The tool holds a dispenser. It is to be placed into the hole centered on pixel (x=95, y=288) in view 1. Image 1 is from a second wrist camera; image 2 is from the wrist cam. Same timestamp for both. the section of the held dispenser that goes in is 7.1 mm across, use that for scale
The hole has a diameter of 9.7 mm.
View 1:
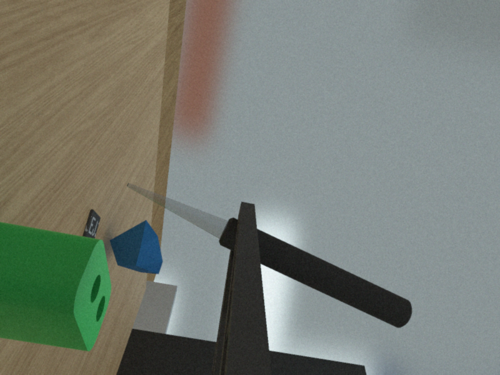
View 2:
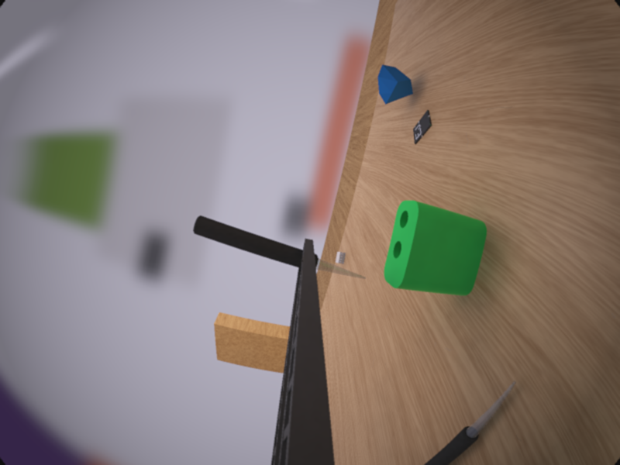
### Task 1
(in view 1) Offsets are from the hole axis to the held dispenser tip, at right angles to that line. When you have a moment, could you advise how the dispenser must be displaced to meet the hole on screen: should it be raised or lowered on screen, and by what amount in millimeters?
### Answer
Lowered, 37.1 mm
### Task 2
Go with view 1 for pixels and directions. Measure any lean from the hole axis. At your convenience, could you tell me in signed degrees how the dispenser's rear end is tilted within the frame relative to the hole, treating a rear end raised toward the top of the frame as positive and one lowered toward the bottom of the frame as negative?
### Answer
-15°
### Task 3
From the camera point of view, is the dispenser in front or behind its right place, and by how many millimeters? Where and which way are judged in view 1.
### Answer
In front, 7.2 mm
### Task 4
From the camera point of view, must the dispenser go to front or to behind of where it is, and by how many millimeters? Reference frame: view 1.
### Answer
To behind, 7.2 mm
